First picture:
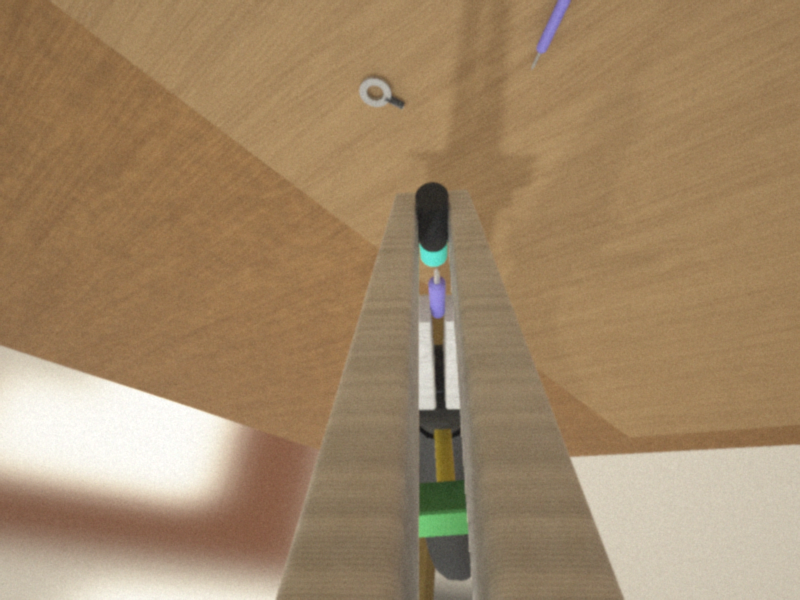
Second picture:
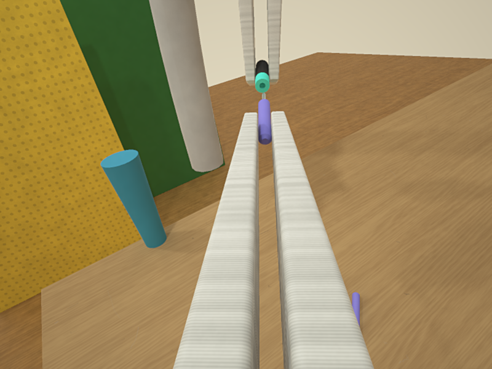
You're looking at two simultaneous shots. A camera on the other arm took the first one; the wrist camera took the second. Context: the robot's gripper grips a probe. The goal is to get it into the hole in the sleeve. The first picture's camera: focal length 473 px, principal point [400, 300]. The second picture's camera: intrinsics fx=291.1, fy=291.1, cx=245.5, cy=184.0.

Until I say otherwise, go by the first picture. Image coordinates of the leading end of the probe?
[436, 268]
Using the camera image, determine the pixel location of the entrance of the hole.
[433, 254]
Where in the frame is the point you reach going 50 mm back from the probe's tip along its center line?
[437, 310]
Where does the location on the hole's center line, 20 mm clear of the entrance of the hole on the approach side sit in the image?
[434, 278]
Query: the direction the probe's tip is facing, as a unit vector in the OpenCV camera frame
[-0.08, -0.34, -0.94]
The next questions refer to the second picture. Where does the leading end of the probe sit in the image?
[263, 92]
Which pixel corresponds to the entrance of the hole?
[262, 85]
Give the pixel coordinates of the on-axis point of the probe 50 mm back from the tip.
[265, 138]
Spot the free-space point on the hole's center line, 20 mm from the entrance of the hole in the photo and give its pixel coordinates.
[262, 99]
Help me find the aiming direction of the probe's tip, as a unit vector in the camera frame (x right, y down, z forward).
[0.03, -0.69, 0.72]
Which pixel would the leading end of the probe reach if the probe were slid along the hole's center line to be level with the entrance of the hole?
[263, 85]
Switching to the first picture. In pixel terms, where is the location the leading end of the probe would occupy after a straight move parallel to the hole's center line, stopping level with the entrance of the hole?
[436, 254]
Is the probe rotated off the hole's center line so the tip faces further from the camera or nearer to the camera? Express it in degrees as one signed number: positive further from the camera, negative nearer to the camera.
-2
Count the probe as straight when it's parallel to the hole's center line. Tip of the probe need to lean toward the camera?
No
